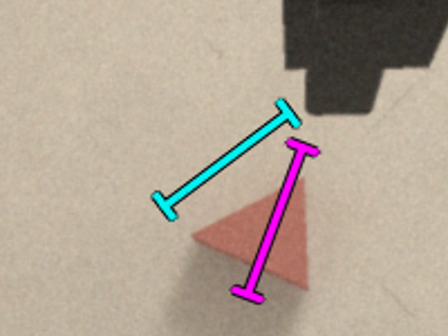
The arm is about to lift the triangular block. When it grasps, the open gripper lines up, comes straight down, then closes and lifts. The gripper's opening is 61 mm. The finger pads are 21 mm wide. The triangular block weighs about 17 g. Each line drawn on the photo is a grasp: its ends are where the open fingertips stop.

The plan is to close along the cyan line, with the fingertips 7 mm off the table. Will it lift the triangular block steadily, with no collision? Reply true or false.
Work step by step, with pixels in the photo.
Open fingertips: (164, 206) and (288, 113)
Way in: clear.
Between the pads: nothing. They close 7 mm to the side of it.
Answer: false
